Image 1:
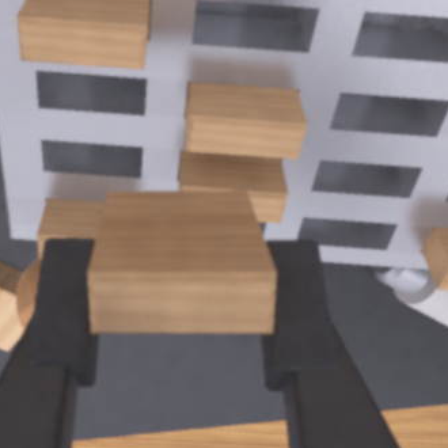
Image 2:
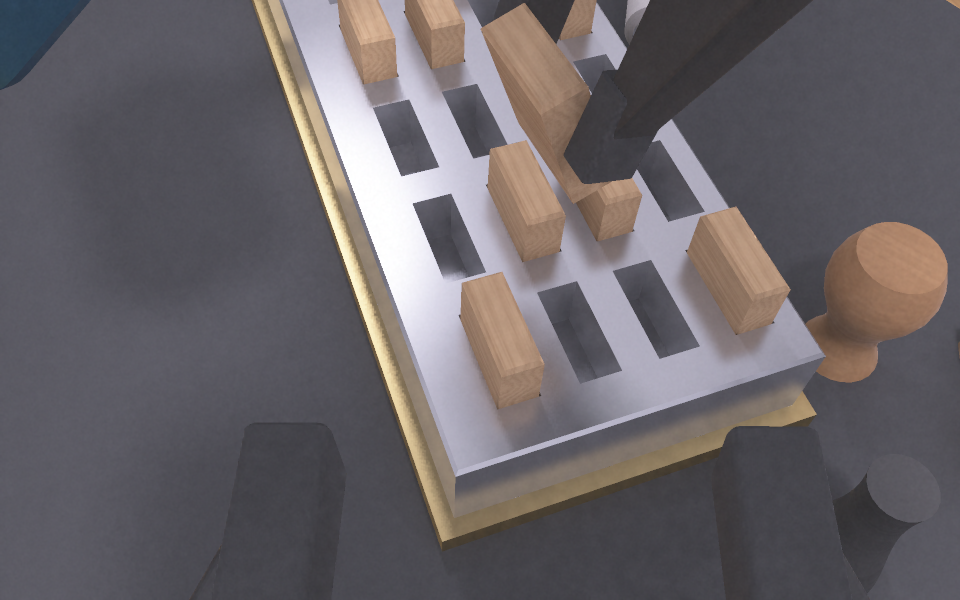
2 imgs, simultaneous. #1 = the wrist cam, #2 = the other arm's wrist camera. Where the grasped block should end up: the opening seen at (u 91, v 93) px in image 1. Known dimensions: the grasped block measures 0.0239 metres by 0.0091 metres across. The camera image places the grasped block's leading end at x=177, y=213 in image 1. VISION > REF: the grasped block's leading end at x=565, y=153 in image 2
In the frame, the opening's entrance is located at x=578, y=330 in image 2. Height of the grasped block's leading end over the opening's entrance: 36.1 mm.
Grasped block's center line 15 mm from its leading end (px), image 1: x=179, y=252
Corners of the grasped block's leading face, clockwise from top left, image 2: x=525, y=126, x=556, y=108, x=609, y=181, x=575, y=201
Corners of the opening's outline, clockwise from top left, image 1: x=35, y=70, x=147, y=78, x=145, y=116, x=38, y=108
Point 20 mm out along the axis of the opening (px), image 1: x=78, y=146
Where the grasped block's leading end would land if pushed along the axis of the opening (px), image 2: x=548, y=260
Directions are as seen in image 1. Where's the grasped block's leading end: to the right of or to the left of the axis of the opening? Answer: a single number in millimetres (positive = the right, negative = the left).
20
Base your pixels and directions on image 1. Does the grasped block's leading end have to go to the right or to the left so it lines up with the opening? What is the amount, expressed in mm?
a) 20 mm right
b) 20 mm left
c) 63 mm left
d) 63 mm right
b
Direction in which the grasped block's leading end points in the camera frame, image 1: [0.03, -0.32, 0.95]
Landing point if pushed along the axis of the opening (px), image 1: x=179, y=103
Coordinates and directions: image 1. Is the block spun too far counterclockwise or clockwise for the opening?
Counterclockwise
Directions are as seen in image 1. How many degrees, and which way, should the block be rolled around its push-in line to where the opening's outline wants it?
5° clockwise.
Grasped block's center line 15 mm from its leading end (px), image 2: x=549, y=106
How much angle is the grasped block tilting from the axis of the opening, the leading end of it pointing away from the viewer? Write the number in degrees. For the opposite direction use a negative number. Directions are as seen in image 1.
19
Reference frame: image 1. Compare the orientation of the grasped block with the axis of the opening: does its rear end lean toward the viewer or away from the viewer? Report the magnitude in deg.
19 degrees toward
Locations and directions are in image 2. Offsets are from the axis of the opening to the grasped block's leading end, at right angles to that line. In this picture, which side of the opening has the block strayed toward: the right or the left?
It has strayed toward the left.
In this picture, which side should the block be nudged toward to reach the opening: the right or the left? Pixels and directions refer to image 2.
It should be nudged toward the right.
